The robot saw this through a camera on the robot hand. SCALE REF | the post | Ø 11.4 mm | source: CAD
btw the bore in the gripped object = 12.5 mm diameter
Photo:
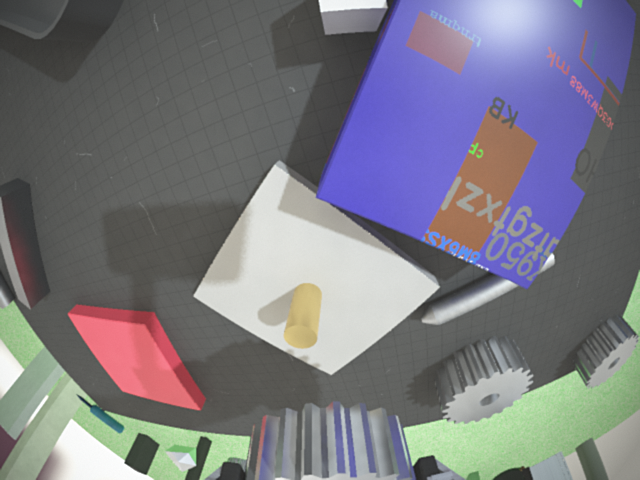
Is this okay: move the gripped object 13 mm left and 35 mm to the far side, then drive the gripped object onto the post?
No. That move goes the wrong way. Swing the gripped object's rear end 5 degrees left and 4 degrees to the far side, pivoting on its leading end. Move the gripped object 13 mm left and 35 mm to the near side. Then push it straight on.
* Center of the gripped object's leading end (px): (327, 441)
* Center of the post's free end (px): (300, 337)
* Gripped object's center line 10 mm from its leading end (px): (328, 464)
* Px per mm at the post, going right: 3.0
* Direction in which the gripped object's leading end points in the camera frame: [0.00, -0.37, 0.93]
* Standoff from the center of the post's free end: 22 mm
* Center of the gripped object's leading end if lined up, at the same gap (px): (290, 390)
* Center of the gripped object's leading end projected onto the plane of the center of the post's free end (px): (330, 395)
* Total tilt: 7 degrees
